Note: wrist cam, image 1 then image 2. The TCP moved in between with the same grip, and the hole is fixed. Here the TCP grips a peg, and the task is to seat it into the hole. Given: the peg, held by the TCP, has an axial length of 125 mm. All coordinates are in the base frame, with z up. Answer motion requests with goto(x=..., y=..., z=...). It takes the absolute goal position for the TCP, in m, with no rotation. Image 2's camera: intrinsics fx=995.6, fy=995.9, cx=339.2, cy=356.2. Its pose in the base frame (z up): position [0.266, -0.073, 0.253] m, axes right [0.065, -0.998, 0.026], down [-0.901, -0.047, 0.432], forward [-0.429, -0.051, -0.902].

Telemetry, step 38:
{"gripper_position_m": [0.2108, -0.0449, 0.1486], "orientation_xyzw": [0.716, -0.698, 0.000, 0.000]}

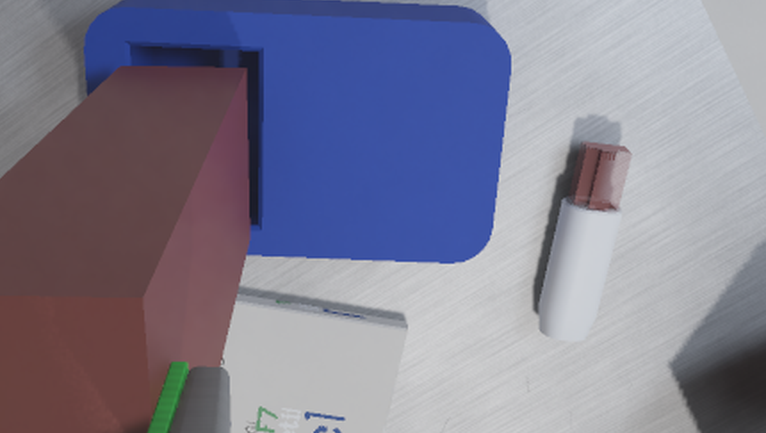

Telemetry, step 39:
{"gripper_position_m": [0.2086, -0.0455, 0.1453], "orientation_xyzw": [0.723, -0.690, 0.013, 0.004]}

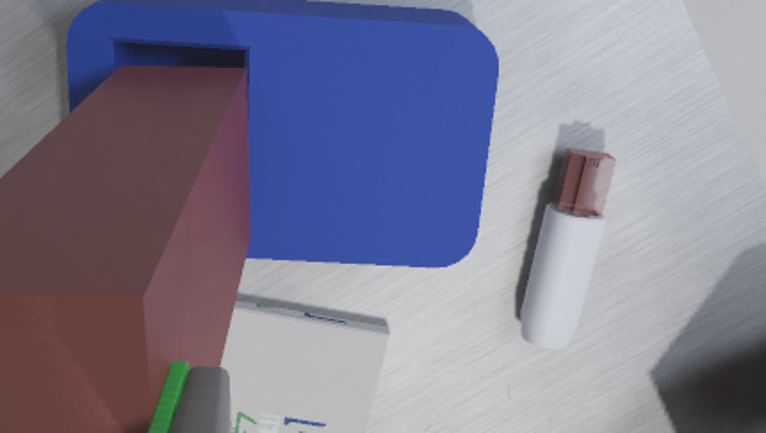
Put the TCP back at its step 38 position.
goto(x=0.2108, y=-0.0449, z=0.1486)
